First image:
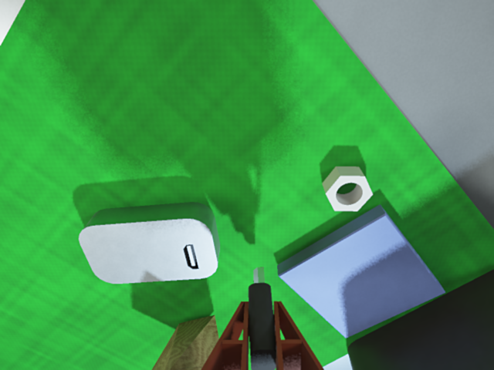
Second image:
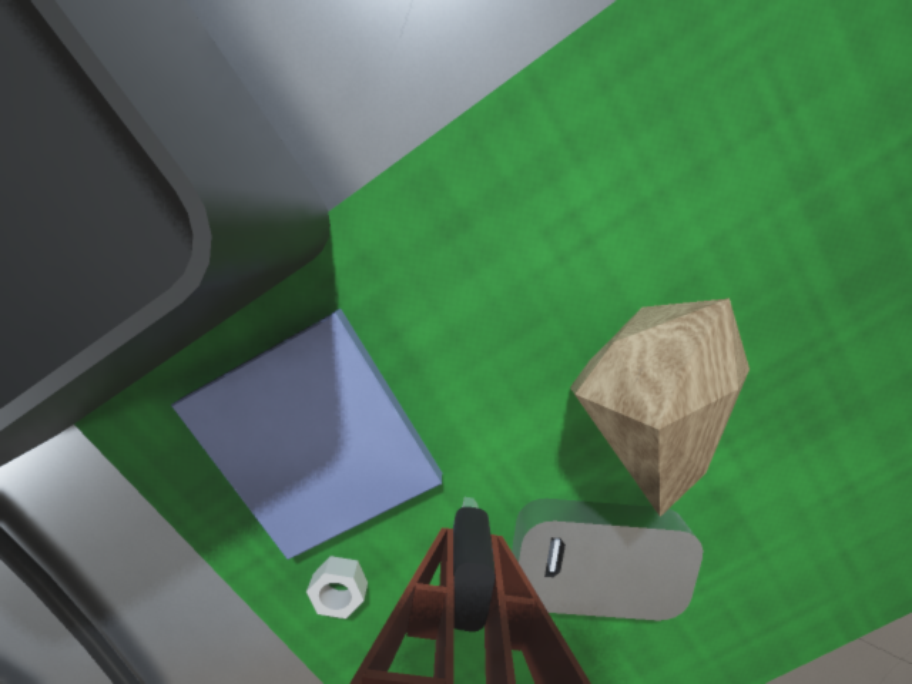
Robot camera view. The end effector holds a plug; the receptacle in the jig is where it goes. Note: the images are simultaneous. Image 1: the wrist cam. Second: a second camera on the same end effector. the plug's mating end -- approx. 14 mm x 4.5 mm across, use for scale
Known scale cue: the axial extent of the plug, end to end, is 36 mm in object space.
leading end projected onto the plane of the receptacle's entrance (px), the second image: (467, 515)
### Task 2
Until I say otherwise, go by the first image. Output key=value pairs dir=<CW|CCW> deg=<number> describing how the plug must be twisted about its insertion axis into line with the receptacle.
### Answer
dir=CCW deg=4
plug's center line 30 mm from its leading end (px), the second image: (470, 581)
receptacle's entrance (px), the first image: (190, 257)
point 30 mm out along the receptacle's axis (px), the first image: (175, 316)
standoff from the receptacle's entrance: 1.9 mm
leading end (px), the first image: (258, 276)
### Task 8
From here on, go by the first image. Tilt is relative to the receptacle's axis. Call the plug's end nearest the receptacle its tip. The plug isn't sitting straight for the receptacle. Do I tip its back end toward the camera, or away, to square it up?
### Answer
Toward
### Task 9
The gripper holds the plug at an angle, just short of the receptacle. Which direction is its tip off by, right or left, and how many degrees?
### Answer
Left, 3 degrees
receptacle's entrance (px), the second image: (555, 558)
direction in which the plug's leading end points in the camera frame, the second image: [0.01, -0.15, 0.99]
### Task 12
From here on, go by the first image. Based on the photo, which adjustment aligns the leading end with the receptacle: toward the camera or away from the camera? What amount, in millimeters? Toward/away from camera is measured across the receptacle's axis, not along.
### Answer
toward, 5.7 mm
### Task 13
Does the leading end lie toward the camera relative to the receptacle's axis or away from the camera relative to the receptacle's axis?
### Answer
away
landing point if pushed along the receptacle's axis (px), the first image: (258, 273)
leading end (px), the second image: (467, 519)
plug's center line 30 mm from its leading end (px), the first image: (262, 344)
